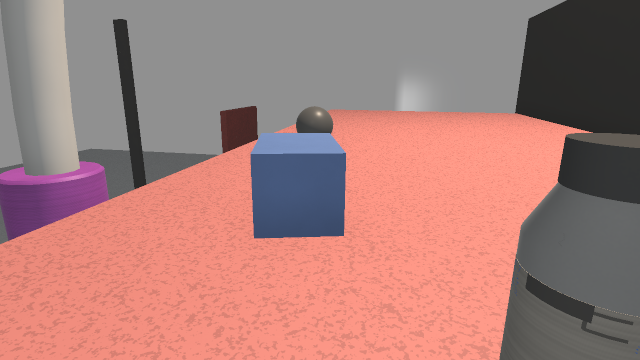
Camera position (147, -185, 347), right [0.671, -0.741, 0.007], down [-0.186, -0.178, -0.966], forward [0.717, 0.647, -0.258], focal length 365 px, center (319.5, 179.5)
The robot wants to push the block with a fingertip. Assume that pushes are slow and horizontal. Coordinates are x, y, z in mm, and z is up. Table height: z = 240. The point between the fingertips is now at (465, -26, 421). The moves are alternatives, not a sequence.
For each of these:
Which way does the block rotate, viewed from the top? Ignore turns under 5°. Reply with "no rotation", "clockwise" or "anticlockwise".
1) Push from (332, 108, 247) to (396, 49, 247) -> clockwise
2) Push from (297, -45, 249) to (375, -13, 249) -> anticlockwise
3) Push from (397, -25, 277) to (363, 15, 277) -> no rotation
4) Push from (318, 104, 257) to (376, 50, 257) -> clockwise
